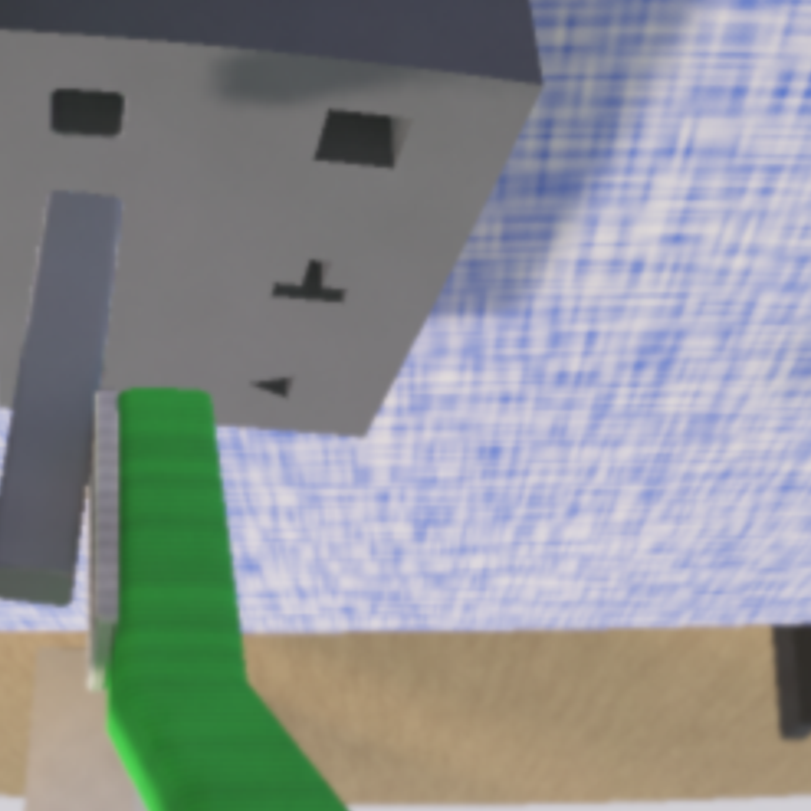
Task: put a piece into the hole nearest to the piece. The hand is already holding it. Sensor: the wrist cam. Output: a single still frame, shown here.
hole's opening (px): (87, 114)

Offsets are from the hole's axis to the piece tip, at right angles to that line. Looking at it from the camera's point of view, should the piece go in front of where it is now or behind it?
behind

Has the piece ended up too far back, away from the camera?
No
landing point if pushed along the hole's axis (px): (93, 108)
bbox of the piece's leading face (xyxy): [46, 186, 123, 241]
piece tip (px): (84, 214)

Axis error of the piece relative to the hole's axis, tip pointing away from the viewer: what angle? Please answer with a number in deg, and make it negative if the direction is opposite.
+5
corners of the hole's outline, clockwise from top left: (51, 88), (125, 94), (121, 138), (50, 133)
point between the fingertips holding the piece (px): (43, 439)
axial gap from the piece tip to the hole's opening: 13 mm
